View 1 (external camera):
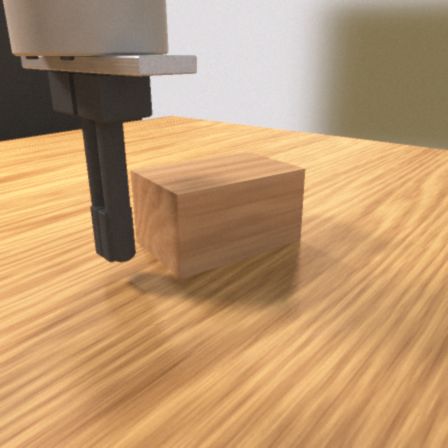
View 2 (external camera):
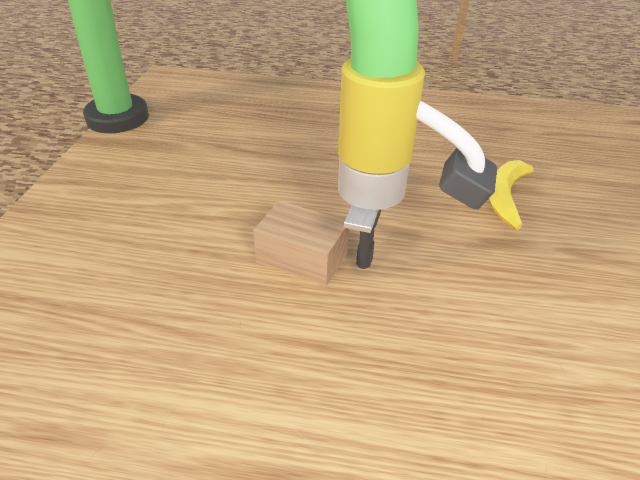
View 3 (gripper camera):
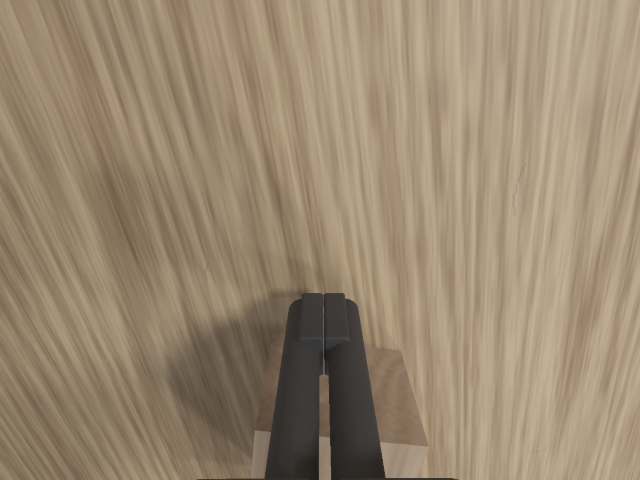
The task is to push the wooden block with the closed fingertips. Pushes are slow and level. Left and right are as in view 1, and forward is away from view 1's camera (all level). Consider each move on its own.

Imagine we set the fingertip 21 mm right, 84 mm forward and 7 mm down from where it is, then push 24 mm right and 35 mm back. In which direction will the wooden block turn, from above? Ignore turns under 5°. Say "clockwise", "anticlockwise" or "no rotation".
no rotation

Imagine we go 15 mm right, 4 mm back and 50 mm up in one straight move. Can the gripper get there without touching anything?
Yes.

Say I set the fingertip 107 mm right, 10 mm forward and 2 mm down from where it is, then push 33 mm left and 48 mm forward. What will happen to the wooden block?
It slides, and turns counterclockwise by about 35° (seen from above).

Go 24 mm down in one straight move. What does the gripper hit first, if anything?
The table

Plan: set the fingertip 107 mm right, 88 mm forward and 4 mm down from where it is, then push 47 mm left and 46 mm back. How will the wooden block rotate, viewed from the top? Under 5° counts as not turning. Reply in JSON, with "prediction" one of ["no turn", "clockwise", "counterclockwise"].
{"prediction": "clockwise"}

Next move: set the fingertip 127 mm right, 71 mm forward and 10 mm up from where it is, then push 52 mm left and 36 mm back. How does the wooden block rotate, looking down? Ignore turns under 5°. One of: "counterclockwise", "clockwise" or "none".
clockwise
